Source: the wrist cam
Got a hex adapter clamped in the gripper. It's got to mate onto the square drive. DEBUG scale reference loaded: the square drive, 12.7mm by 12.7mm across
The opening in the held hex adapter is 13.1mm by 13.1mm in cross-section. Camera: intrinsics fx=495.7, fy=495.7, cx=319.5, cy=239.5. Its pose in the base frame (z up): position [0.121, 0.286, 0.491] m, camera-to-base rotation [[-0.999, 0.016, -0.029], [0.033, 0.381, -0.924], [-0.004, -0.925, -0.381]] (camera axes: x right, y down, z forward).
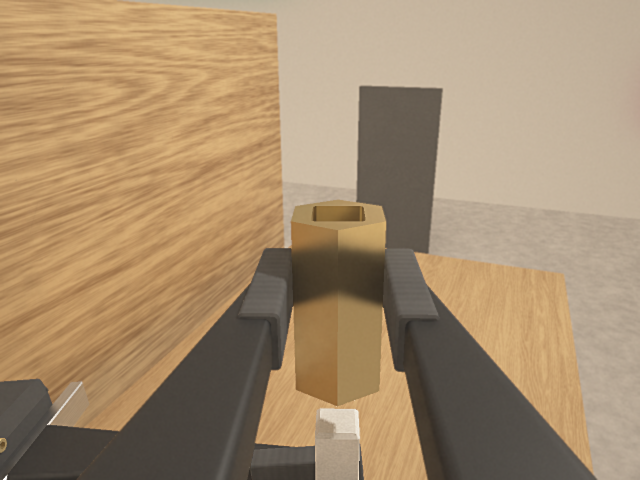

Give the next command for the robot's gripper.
It's lined up and straight, so slide it straight on.

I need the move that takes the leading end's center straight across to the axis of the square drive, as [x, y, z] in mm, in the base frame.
[0.0, 0.0, 0.0]

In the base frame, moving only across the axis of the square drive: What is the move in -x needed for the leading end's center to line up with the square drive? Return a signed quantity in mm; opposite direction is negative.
0.0

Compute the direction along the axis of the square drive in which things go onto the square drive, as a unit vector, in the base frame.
[0.00, 0.04, -1.00]
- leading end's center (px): [337, 376]
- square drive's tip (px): [337, 420]
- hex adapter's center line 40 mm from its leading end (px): [338, 244]
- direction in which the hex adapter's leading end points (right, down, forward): [0.01, 0.94, 0.34]
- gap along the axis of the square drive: 15.0 mm
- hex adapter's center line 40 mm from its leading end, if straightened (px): [338, 244]
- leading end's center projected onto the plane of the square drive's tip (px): [337, 420]
